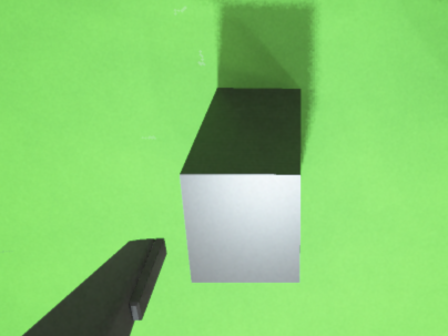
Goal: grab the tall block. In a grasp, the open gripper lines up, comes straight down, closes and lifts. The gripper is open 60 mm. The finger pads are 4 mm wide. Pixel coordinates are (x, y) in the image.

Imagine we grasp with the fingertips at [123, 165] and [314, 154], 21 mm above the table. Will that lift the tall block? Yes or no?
Yes
